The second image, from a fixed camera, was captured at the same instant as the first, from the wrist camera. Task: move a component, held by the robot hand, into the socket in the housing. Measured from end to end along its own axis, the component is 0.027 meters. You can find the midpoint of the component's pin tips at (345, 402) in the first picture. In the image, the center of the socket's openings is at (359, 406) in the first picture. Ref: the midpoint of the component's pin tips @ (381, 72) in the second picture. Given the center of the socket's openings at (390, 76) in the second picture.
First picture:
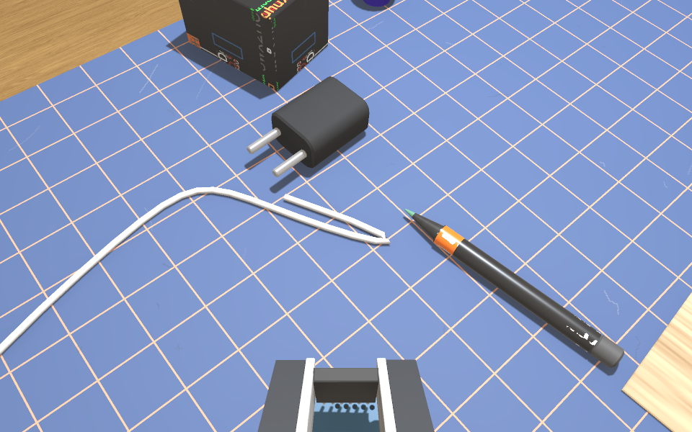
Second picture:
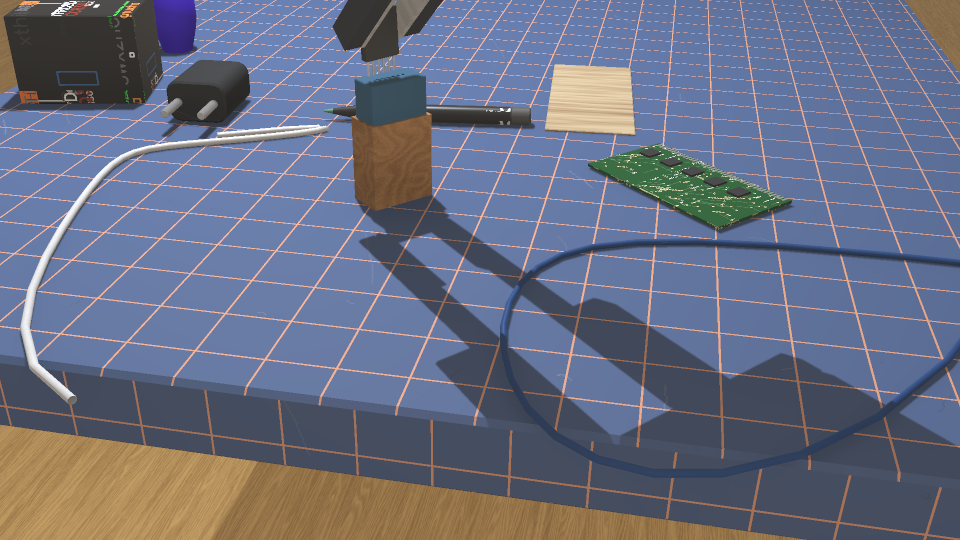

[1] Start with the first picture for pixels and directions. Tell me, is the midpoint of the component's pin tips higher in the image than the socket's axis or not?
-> Yes
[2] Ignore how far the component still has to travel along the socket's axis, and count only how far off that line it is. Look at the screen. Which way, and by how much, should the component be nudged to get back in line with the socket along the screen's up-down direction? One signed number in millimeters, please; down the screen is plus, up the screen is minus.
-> +0.6 mm
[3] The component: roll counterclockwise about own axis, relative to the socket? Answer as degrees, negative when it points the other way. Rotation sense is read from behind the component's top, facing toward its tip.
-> 2
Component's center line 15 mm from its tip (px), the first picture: (345, 388)
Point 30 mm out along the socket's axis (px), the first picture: (366, 377)
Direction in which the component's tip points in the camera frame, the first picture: [0.00, 0.54, 0.84]
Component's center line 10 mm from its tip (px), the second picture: (380, 49)
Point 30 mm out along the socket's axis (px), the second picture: (388, 5)
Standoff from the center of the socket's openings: 0.23 cm
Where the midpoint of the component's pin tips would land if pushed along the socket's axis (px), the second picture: (381, 78)
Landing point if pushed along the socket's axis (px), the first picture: (345, 404)
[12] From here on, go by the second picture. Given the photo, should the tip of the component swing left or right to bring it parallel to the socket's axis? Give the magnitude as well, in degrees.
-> 2 degrees left
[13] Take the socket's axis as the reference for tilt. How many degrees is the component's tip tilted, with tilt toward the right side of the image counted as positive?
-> 2°
